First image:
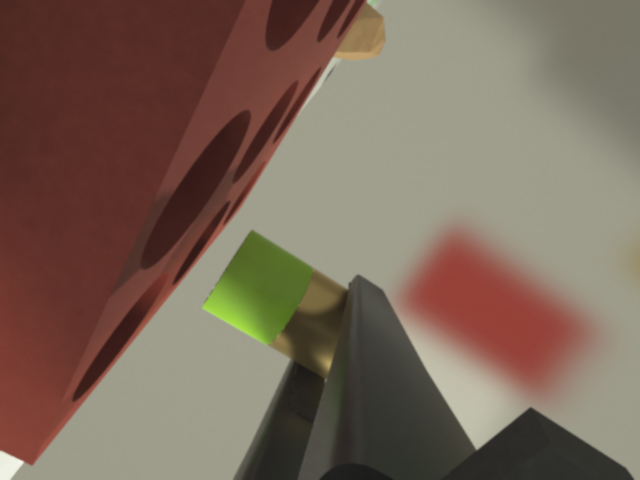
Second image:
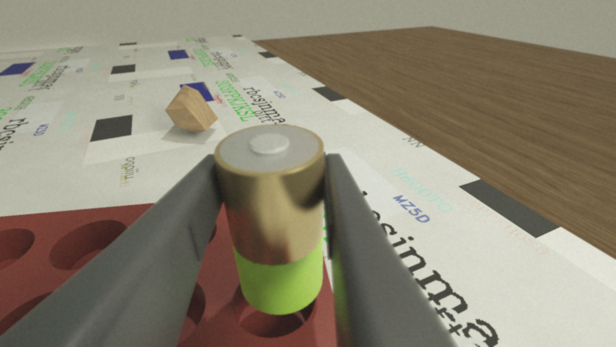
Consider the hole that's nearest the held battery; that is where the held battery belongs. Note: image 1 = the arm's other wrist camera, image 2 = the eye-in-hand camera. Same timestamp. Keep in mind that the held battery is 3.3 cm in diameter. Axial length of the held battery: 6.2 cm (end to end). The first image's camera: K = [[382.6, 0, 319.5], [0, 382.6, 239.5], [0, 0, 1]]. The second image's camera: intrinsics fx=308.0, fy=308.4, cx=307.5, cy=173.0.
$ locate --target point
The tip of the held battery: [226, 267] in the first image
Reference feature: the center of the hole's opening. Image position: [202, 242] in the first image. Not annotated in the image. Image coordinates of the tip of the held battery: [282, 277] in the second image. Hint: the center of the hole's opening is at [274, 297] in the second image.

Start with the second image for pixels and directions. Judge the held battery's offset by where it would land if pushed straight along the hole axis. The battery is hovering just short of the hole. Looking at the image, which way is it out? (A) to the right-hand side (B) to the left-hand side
A
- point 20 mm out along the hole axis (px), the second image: [271, 265]
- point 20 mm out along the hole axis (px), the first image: [251, 272]
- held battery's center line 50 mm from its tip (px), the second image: [272, 175]
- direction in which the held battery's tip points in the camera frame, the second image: [0.02, 0.84, 0.54]
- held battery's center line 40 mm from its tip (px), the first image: [319, 322]
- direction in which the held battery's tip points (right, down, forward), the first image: [-0.83, -0.53, -0.16]
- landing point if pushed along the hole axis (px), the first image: [198, 249]
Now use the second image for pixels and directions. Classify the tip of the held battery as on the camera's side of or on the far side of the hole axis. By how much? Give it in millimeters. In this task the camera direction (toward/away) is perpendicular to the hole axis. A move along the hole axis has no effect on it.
0.0 mm
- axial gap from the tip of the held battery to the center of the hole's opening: 11.8 mm
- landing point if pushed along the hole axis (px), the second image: [283, 295]
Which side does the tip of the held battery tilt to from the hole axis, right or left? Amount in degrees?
right, 0.7 degrees
